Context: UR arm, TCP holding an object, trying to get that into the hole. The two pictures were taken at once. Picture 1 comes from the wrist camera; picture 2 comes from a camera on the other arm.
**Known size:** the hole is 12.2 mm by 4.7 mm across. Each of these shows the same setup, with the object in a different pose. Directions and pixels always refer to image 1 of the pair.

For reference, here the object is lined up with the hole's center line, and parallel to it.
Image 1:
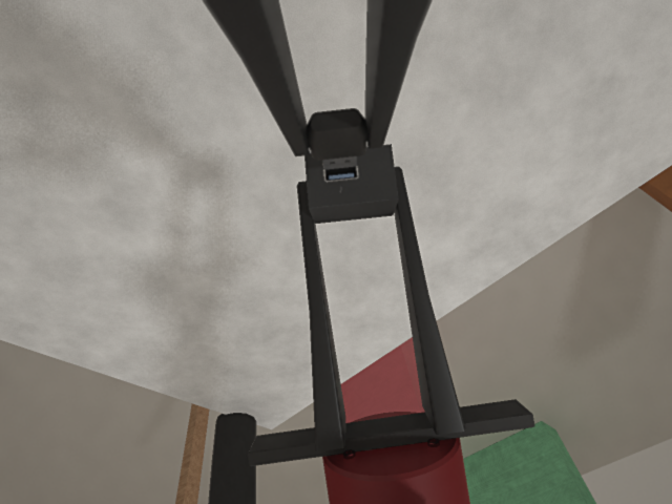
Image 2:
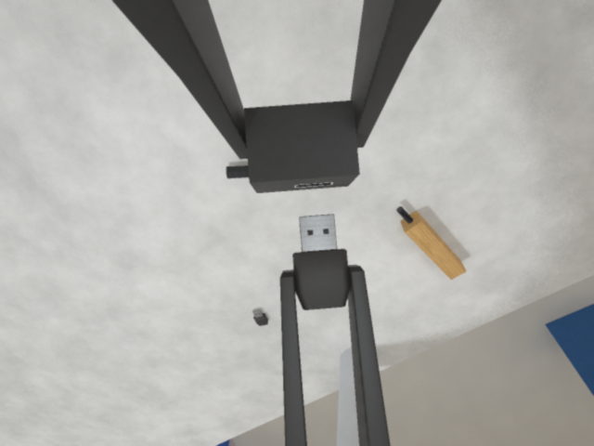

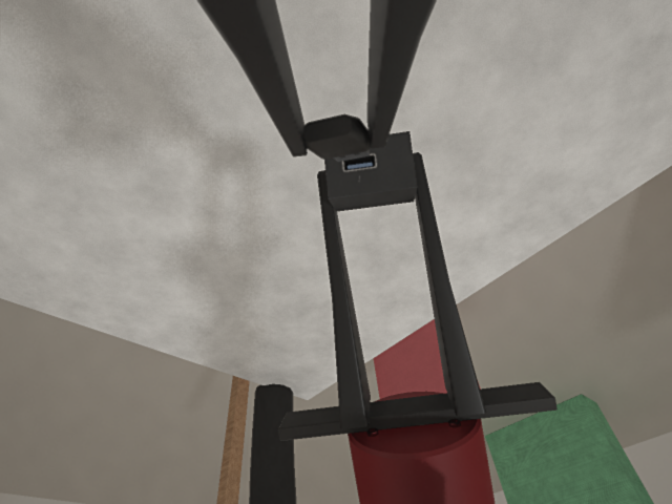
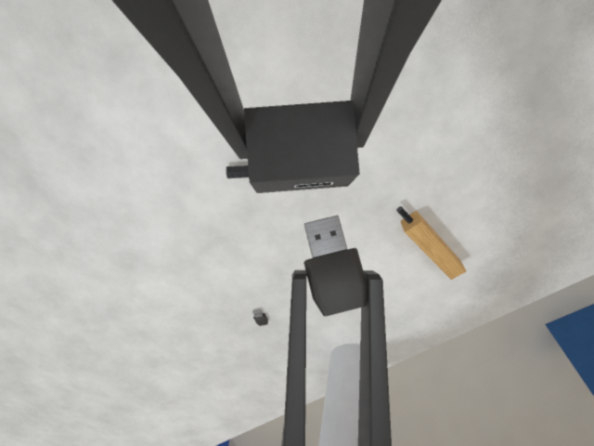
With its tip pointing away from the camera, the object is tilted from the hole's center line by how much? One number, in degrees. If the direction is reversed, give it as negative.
5

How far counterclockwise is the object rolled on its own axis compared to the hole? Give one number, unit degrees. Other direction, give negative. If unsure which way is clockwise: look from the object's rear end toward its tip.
0

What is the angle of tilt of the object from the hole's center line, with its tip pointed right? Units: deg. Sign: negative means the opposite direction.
10
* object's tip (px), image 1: [353, 152]
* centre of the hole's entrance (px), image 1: [359, 162]
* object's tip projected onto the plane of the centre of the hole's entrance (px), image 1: [355, 164]

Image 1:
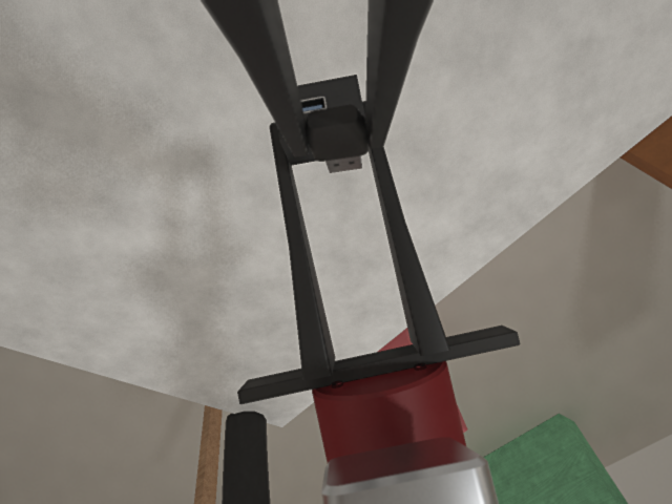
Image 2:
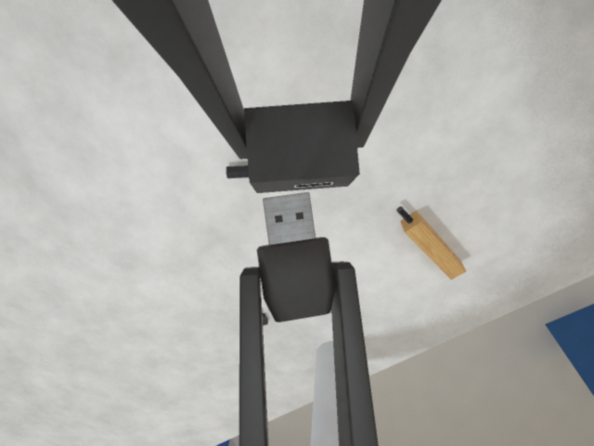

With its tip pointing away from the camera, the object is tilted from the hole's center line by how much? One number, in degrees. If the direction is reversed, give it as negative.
-4

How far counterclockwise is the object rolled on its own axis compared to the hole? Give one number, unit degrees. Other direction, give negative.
-4

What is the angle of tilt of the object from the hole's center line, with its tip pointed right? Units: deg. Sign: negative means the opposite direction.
3
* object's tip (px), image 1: [345, 165]
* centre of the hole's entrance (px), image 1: [309, 105]
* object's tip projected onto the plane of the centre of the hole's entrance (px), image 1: [346, 173]

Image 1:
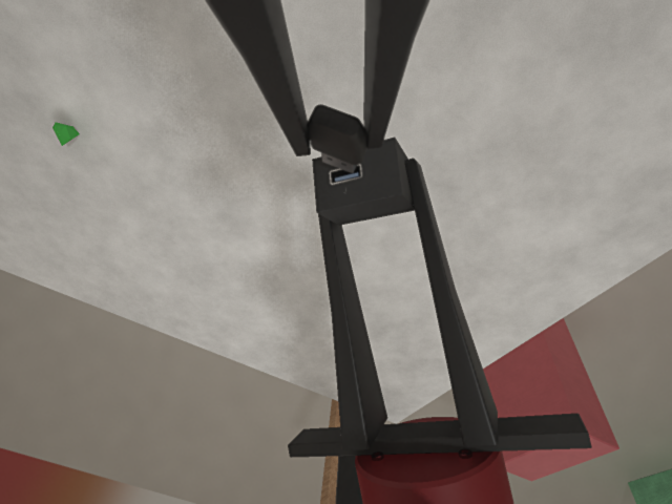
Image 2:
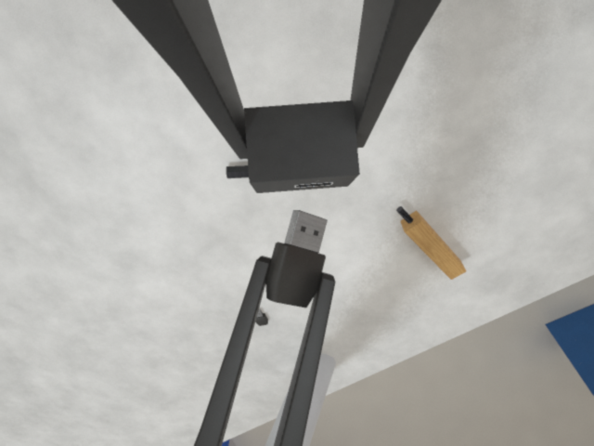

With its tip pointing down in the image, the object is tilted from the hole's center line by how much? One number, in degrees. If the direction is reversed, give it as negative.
1

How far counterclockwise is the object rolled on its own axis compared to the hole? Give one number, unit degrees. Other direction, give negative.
-29

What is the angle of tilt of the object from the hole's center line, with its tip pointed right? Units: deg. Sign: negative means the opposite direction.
-20
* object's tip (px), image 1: [340, 162]
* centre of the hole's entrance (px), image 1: [345, 174]
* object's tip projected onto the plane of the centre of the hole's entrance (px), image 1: [349, 171]

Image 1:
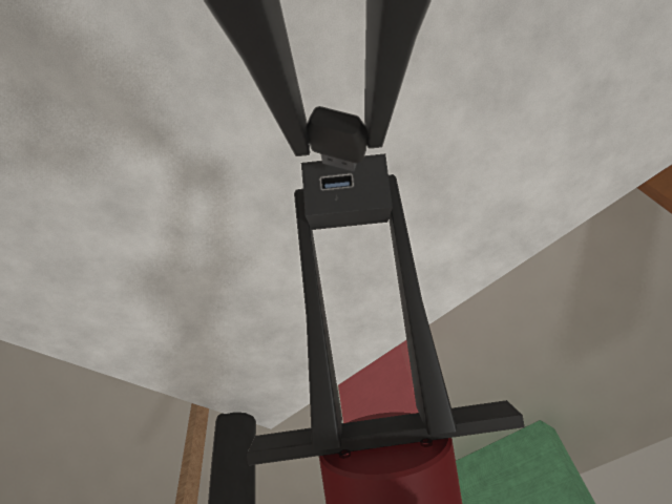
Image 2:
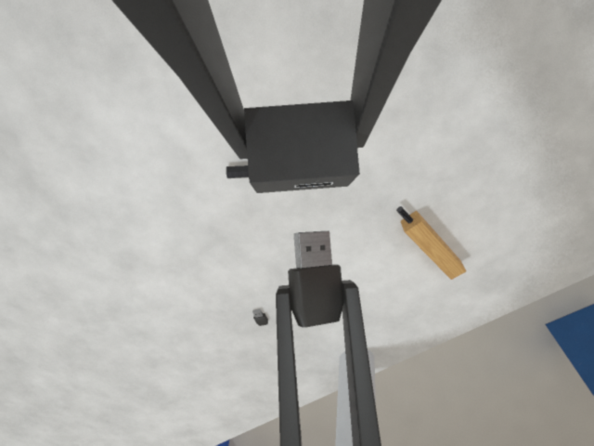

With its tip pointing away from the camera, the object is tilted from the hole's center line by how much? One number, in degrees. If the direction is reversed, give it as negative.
0

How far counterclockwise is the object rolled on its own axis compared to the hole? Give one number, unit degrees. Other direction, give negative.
-22

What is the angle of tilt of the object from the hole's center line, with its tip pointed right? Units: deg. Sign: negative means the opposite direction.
0
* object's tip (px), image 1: [339, 162]
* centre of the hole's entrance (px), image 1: [336, 182]
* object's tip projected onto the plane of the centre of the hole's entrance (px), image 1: [341, 177]
